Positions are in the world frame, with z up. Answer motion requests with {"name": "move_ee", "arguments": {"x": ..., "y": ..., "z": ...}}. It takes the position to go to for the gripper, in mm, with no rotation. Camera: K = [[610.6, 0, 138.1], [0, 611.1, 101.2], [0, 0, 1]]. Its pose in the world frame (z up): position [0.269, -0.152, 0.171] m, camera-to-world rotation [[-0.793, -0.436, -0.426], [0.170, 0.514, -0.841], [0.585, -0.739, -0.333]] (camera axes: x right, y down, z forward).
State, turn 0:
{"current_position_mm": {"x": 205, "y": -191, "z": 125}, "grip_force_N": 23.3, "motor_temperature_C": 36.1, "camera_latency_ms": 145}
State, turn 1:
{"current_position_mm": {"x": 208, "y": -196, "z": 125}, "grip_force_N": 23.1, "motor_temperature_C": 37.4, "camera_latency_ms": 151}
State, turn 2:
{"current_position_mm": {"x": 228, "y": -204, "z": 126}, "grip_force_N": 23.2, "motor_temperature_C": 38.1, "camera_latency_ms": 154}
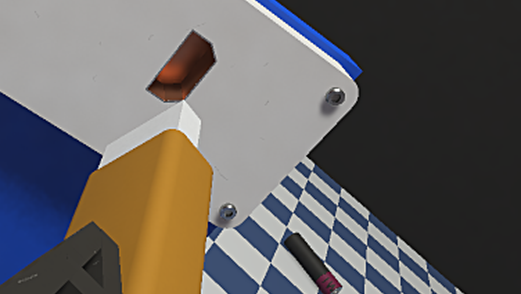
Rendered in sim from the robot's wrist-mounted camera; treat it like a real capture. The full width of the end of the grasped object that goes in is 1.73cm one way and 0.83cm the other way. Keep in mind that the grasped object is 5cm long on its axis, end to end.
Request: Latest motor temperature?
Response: 38.1 C
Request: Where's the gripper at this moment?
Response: {"x": 228, "y": -204, "z": 126}
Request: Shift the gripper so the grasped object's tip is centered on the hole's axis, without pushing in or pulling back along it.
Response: {"name": "move_ee", "arguments": {"x": 221, "y": -203, "z": 129}}
